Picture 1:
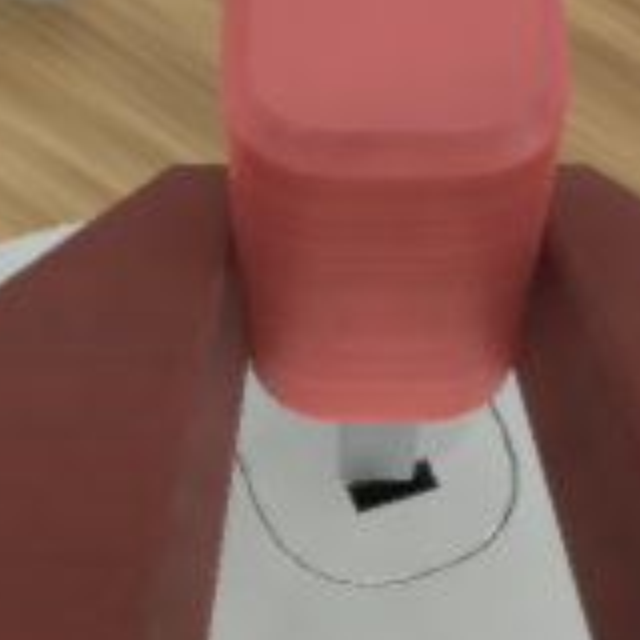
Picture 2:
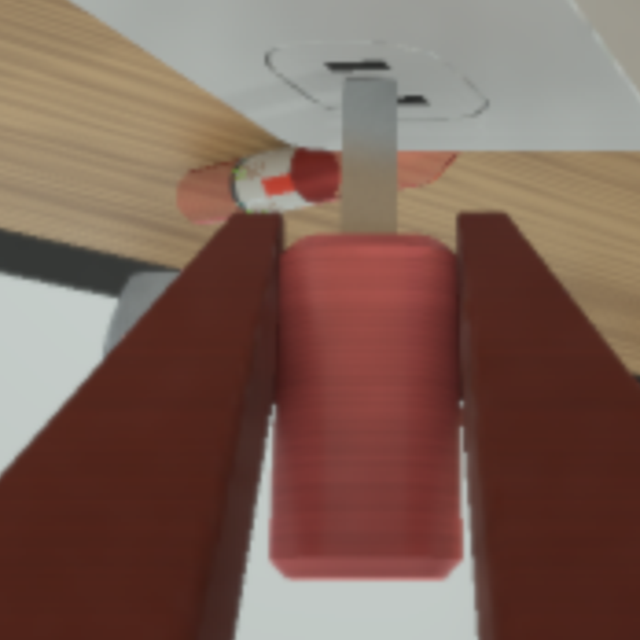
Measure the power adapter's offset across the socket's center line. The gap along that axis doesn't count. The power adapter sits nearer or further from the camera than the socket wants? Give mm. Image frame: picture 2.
Further, 1 mm.

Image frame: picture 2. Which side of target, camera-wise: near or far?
Far.

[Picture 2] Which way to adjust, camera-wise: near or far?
Near.

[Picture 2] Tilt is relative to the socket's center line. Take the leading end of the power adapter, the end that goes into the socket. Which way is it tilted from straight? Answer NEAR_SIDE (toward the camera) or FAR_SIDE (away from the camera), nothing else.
FAR_SIDE

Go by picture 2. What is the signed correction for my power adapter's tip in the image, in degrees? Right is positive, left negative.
6°

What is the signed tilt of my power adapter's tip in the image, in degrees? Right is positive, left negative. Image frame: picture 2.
-6°

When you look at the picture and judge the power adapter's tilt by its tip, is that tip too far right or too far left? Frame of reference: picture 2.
The tip is too far left.

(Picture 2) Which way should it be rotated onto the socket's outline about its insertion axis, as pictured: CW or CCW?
CCW

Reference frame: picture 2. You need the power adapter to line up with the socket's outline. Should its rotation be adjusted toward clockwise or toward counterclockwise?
It should be adjusted toward counterclockwise.
